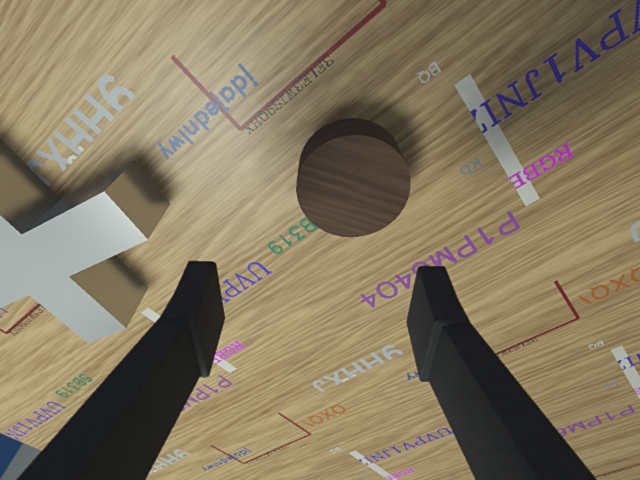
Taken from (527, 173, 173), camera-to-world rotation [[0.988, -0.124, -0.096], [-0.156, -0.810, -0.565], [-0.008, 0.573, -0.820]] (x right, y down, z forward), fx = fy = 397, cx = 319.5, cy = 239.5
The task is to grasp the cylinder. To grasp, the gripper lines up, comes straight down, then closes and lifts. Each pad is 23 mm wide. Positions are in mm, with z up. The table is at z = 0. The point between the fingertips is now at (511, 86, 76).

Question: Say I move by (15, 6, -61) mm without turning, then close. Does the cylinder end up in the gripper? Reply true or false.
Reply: true
